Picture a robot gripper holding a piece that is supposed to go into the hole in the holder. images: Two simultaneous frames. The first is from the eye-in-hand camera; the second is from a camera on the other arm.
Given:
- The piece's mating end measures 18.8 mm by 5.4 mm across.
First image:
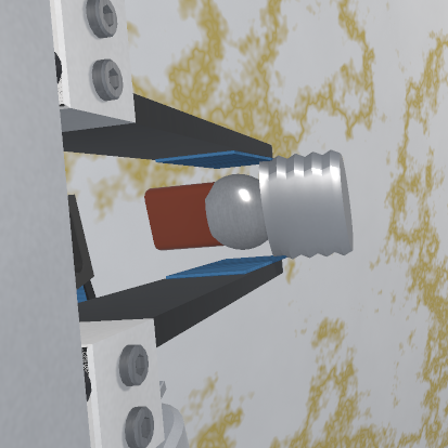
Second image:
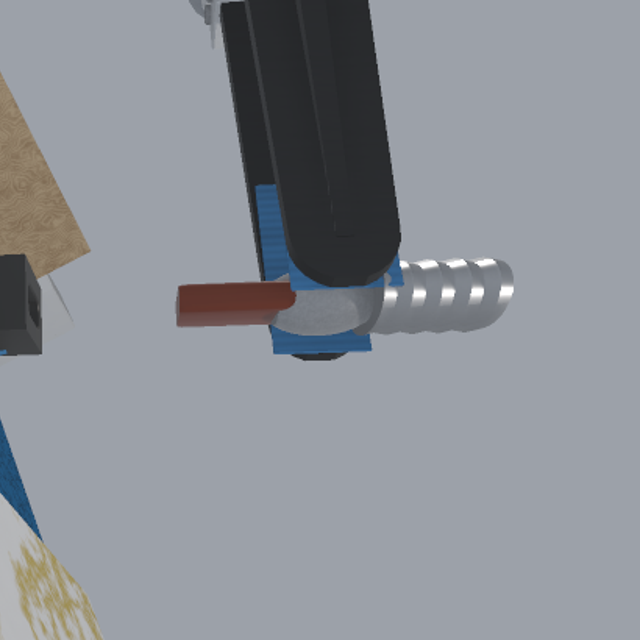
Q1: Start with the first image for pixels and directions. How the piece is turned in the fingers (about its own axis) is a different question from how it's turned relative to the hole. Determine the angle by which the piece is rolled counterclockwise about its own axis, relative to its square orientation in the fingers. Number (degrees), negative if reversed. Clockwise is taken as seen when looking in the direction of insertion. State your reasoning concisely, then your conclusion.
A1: Across its leading end, its midline runs from (146, 190) to (159, 248)
Square in the fingers, that would run from (150, 189) to (155, 250)
So it's rolled about 15° counterclockwise
Final answer: 15
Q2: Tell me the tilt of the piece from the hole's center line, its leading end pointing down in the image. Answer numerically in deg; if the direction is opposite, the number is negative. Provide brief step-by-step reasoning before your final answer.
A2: Leading end at (153, 220)
50 mm back along its center line: (321, 205)
If it were straight, that would be at (321, 205)
The difference has a component of 0.7 px up in the image
At about 3.66 px/mm, that's 0.7 / 3.66 = 0.2 mm
Its back end leans asin(0.2 / 50) = 0° that way
Final answer: 0
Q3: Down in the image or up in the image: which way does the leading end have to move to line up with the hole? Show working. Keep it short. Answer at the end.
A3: Leading end at (153, 220), hole at (73, 243)
Gap along the axis ≈ 27.3 mm
Pushed straight in, it lands at (69, 227)
Its miss has a component of 16.5 px up in the image
Scale that way ≈ 3.32 px/mm
Offset = 16.5 / 3.32 = 5.0 mm
Final answer: down
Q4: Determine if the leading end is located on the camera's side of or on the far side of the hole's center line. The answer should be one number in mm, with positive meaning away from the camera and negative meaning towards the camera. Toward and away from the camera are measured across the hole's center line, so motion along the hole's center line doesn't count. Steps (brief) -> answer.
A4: The first image: leading end at (153, 220), hole at (73, 243)
The second image: leading end at (177, 307), hole at (34, 307)
Let g be the gap along the axis, d the offset away from the first image's camera, and s the offset downward in the first image
s ≈ -5.0 mm
In the first image it looks 22.3 mm out along the axis: 0.85 g + 0.53 d + 0.01 s = 22.3
In the second image it looks 1.0 mm across the axis (down is positive): 0.88 d - 0.48 s = 1.0
Solving: g = 27.3 mm, d = -1.6 mm
Final answer: -1.6
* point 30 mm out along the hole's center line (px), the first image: (165, 236)
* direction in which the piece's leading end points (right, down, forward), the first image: [-0.97, 0.08, 0.23]
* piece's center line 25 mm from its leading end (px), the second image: (310, 301)
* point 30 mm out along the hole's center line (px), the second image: (193, 300)
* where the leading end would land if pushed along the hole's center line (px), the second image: (37, 312)
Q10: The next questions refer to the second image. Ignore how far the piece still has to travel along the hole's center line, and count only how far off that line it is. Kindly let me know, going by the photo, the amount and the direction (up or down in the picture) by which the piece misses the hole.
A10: Down, 1.0 mm
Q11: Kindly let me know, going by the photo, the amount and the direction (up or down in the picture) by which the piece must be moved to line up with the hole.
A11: Up, 1.0 mm
